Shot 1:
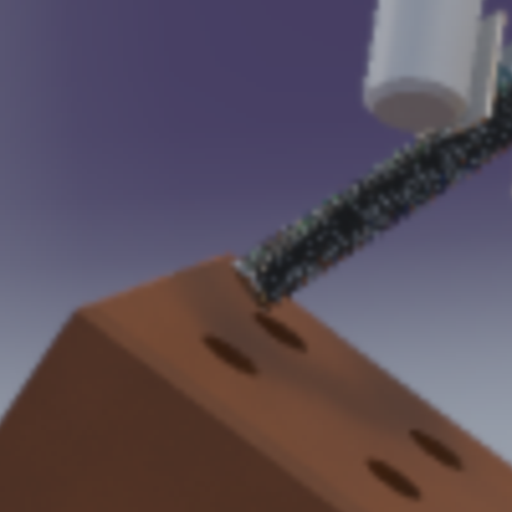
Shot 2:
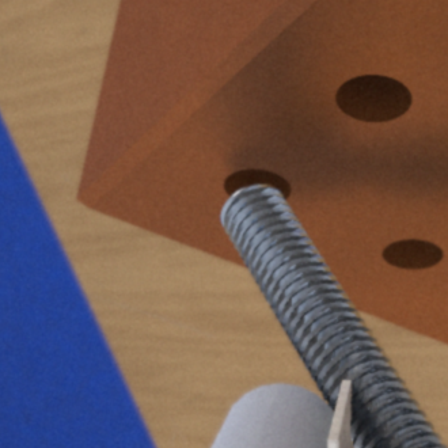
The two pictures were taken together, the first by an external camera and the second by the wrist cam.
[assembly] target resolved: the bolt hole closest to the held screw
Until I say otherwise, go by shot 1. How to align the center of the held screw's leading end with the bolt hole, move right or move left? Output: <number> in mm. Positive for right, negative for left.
2.8
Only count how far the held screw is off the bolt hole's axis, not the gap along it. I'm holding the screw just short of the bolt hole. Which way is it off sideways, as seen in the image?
Left.
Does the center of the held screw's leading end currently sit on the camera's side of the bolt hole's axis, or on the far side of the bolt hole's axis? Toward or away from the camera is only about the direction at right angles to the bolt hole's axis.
far side
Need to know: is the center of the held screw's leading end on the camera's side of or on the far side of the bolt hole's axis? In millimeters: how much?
far side, 5.8 mm
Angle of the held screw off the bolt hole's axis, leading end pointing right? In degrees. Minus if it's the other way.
-21
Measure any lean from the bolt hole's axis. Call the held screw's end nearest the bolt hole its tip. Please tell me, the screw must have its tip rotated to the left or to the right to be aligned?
To the right.
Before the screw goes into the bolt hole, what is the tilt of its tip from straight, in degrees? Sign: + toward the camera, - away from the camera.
+24°
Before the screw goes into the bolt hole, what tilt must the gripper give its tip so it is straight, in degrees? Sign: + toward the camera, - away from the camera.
-24°
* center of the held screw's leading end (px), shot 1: [249, 288]
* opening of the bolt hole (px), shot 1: [230, 355]
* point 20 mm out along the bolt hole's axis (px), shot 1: [320, 225]
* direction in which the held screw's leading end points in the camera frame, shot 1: [-0.82, 0.56, -0.11]
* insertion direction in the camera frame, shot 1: [-0.55, 0.78, 0.31]
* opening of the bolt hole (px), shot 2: [257, 188]
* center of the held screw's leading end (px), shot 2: [250, 207]
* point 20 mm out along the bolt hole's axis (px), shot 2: [241, 332]
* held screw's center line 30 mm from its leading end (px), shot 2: [371, 402]
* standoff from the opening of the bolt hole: 6.9 mm
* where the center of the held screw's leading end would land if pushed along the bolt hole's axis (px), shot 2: [255, 158]
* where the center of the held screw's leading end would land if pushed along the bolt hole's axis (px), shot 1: [218, 332]
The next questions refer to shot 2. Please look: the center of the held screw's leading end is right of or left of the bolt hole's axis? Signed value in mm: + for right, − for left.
-0.6
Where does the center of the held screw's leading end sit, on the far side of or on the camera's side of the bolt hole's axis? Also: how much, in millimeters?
camera's side, 6.4 mm
